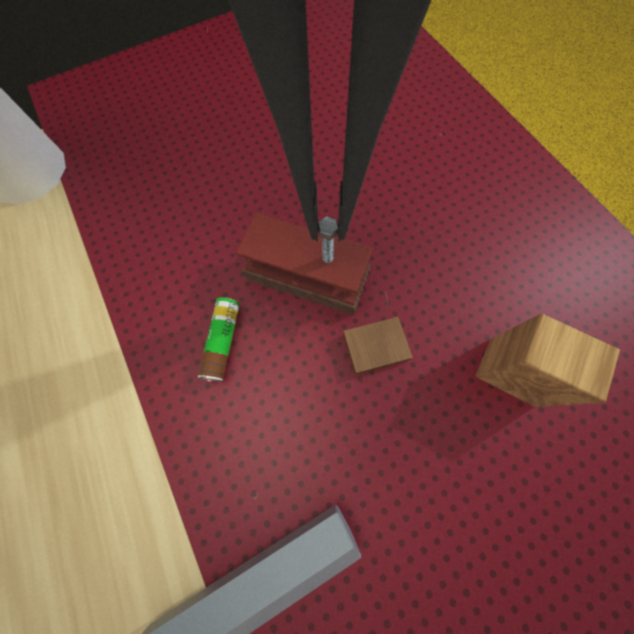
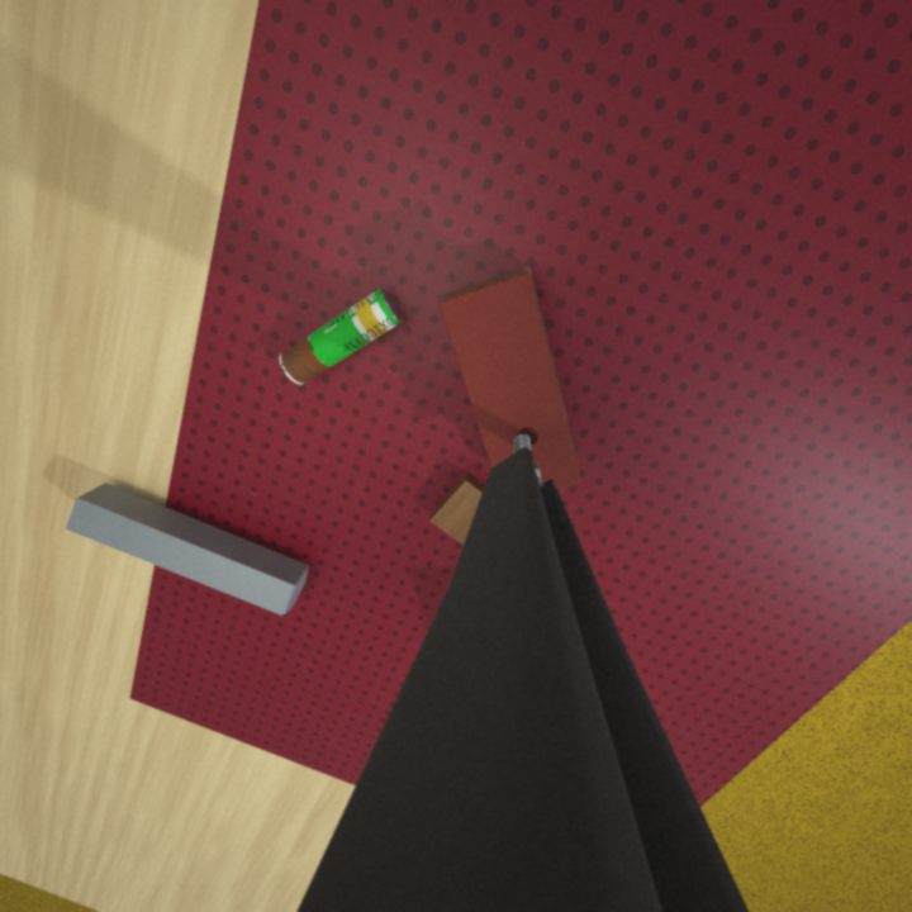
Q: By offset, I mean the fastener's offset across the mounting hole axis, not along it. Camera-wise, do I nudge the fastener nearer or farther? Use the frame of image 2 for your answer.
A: nearer

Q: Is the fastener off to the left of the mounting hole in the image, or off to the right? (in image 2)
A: It's off to the left.
